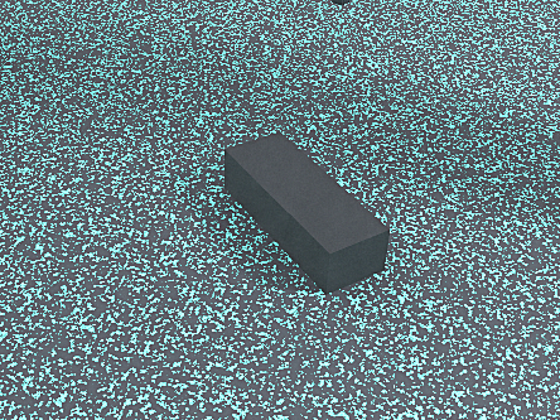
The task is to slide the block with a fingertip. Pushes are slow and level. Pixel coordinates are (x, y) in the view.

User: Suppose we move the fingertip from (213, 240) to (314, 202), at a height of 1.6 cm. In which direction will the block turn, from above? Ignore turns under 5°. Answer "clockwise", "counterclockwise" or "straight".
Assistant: counterclockwise
